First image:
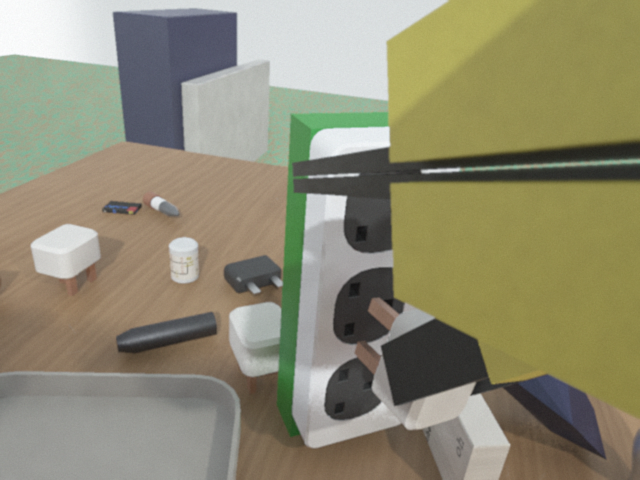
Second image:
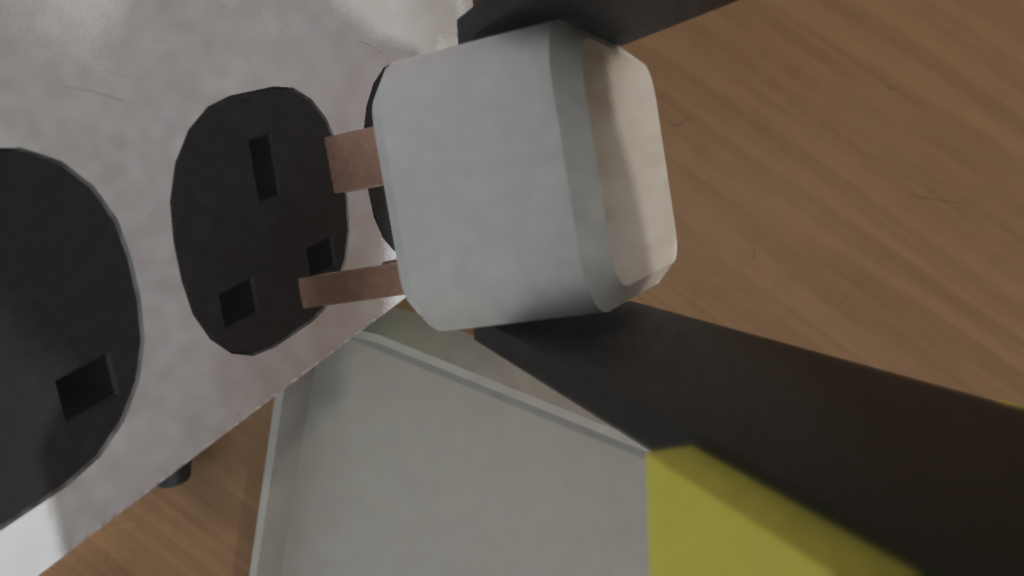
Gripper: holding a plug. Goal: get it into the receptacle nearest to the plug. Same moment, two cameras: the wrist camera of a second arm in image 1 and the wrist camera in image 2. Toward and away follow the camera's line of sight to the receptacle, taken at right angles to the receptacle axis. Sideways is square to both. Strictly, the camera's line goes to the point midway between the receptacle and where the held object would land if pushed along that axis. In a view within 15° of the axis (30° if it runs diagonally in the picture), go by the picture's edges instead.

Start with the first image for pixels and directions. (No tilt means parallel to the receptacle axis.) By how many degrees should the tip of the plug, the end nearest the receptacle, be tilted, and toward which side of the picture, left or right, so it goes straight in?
7.5° to the right

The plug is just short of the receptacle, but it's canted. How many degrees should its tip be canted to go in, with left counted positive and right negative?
-7.5°

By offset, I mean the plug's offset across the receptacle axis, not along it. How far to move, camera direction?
0.9 mm toward the camera.

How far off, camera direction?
0.9 mm too far from the camera.

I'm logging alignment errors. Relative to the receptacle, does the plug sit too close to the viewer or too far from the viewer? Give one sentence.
It sits too far from the viewer.

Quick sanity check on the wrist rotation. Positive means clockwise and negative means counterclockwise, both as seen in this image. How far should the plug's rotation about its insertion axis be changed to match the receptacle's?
-11.6°

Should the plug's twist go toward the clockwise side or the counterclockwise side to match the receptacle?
counterclockwise

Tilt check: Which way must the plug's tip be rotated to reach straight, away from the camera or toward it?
The tip must be rotated 6.4° away from the camera.

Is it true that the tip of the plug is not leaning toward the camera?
No
